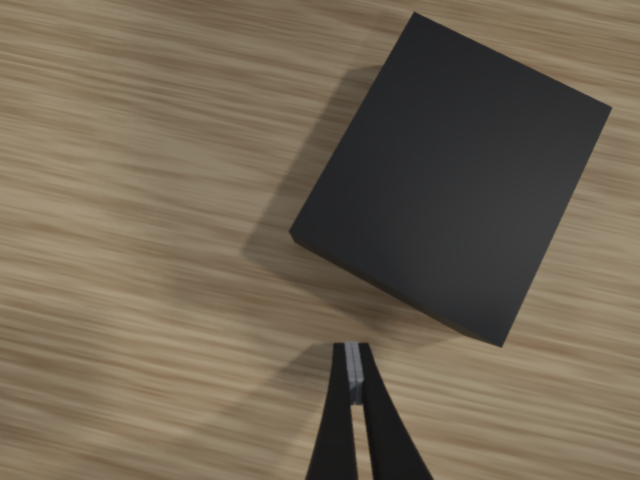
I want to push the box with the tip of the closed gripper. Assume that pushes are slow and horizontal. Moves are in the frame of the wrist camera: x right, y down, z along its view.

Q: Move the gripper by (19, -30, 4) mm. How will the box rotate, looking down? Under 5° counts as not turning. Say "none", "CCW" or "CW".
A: none
